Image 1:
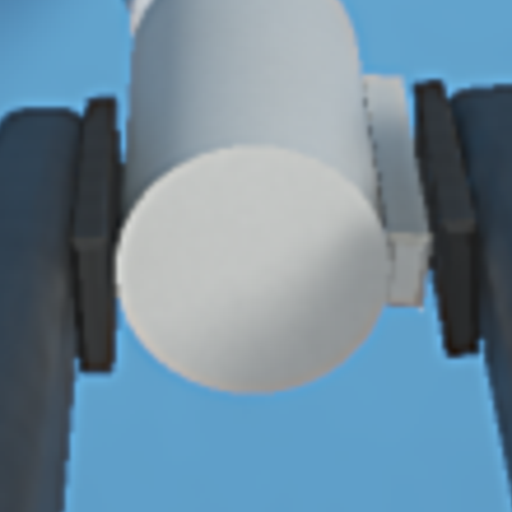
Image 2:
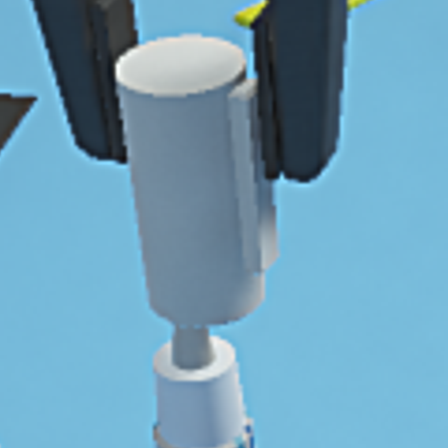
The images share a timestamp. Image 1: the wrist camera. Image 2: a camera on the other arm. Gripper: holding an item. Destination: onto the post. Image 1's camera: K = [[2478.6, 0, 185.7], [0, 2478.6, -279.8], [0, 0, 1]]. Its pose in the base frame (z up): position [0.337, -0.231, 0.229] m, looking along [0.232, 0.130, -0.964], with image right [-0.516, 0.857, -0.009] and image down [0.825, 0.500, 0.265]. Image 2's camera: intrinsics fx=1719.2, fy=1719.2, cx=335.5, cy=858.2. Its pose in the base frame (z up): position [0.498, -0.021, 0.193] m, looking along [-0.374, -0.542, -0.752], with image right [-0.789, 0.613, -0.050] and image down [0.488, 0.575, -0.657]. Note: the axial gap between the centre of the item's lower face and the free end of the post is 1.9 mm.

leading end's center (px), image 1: x=244, y=58
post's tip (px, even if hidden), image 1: x=207, y=63
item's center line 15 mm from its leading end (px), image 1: x=248, y=155
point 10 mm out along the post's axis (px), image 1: x=207, y=125
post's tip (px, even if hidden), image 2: x=187, y=311
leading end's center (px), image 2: x=207, y=296
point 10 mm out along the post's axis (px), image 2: x=178, y=240
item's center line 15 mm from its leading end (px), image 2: x=194, y=186
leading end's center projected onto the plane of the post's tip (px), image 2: x=208, y=309
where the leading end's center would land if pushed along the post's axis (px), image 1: x=244, y=47
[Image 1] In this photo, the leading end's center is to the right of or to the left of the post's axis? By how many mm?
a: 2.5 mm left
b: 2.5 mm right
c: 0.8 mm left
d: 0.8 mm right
b
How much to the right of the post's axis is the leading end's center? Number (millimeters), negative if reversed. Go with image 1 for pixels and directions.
2.5
